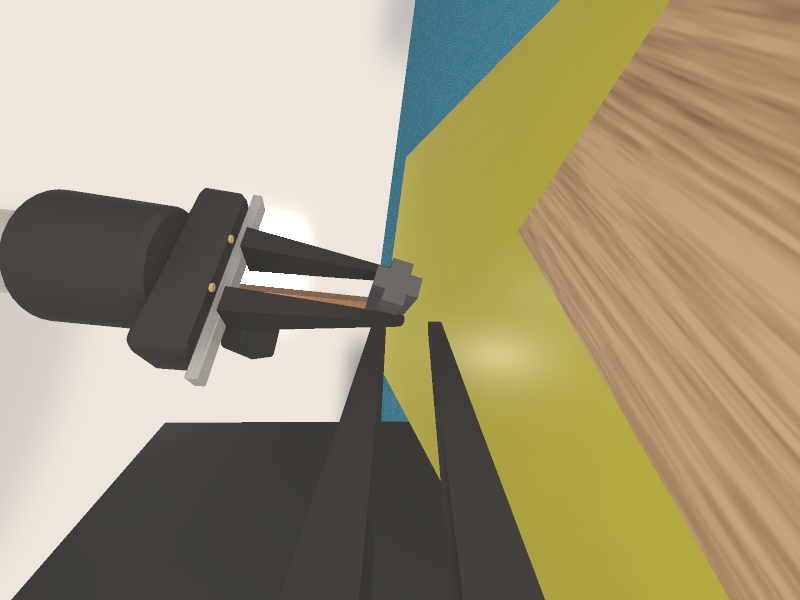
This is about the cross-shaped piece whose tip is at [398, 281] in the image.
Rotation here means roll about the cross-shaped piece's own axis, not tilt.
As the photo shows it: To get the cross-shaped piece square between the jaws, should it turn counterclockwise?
yes
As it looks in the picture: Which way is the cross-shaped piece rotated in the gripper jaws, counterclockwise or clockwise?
clockwise
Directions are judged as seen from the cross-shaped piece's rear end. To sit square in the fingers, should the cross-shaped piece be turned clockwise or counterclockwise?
clockwise
